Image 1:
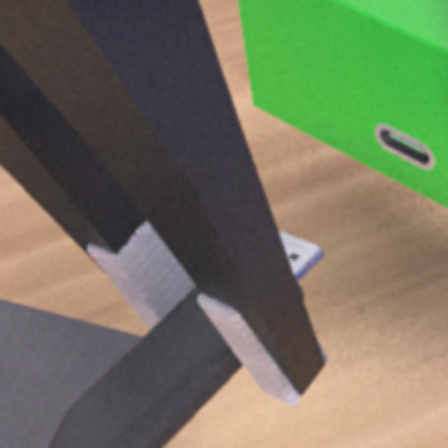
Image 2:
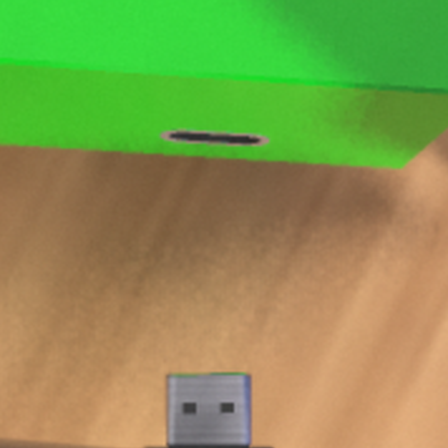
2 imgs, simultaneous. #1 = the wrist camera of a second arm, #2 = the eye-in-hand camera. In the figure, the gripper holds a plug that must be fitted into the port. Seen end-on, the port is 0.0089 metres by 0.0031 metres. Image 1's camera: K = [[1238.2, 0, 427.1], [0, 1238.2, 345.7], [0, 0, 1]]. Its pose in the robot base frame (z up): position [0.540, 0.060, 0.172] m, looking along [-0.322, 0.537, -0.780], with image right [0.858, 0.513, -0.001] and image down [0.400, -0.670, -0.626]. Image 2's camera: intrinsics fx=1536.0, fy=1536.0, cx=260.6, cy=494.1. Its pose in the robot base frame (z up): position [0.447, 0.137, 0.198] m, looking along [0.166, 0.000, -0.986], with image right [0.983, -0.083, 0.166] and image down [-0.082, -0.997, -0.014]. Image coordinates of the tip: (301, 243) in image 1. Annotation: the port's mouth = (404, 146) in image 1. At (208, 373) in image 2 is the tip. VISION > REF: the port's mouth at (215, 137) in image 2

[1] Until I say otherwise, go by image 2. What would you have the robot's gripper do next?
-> Swing the plug's rear end 2° toward the camera, pivoting on its tip. Roll it 10° clockwise, as seen from its rear end. Move the plug 1.0 mm toward the camera. Then guide it straight in.

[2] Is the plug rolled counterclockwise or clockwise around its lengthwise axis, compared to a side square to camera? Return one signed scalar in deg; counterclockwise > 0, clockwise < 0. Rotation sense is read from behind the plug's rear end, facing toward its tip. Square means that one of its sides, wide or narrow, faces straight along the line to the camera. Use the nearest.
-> 2
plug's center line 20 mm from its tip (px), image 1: (202, 342)
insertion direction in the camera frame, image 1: [0.60, -0.62, 0.50]
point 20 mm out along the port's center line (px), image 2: (210, 346)
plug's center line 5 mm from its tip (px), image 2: (208, 425)
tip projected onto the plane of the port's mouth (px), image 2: (213, 140)
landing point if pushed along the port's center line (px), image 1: (404, 151)
